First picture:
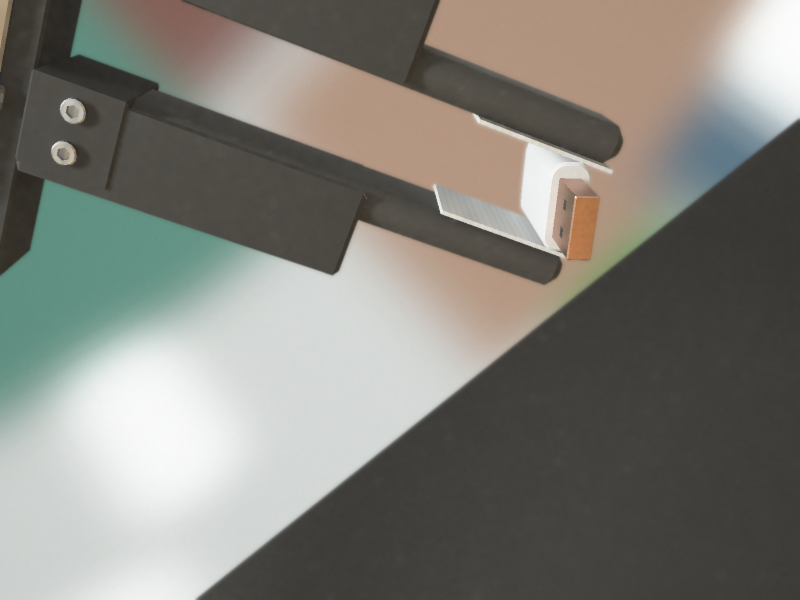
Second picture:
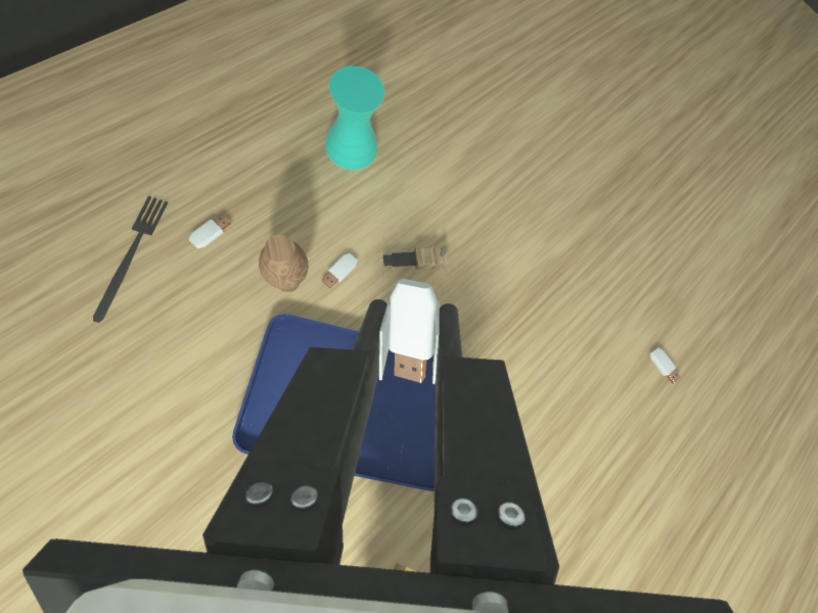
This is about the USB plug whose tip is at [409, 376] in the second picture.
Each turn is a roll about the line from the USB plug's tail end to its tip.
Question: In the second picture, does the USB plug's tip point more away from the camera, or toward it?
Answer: away

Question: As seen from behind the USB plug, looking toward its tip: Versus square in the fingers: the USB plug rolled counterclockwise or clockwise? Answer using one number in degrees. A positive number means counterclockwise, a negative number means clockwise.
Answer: -18

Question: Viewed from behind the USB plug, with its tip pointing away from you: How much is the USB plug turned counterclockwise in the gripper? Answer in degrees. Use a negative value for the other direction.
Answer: -18

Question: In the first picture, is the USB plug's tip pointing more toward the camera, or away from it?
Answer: toward

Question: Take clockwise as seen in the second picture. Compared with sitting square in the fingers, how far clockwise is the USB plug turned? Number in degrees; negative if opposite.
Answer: 18
